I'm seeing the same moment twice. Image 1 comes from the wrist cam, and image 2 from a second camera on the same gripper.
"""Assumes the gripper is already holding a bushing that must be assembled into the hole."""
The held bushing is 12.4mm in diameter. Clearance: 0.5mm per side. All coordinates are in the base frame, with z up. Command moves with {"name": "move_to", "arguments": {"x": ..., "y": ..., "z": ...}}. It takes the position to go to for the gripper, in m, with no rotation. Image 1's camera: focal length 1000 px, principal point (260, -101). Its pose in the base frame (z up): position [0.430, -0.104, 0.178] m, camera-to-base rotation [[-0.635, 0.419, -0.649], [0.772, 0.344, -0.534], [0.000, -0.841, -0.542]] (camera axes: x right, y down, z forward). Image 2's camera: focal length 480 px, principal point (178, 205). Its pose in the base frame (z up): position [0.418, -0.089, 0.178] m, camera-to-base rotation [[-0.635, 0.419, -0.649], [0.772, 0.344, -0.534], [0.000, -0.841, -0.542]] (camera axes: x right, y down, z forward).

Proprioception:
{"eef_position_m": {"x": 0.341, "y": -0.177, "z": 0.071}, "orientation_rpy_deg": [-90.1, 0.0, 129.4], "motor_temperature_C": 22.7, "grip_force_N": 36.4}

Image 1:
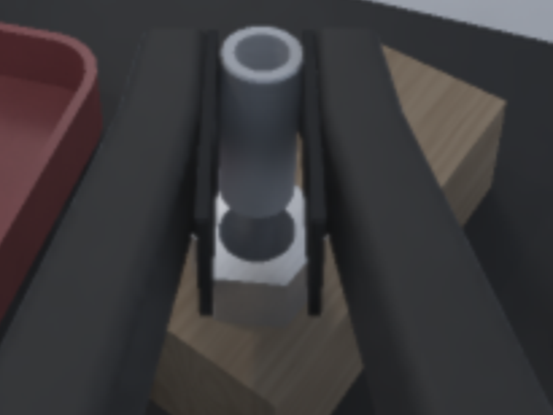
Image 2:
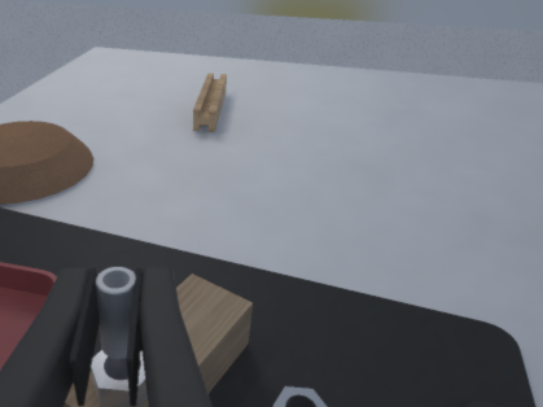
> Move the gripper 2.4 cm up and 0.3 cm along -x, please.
{"name": "move_to", "arguments": {"x": 0.338, "y": -0.177, "z": 0.095}}
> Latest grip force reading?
36.4 N
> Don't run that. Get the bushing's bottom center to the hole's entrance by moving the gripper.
{"name": "move_to", "arguments": {"x": 0.340, "y": -0.178, "z": 0.059}}
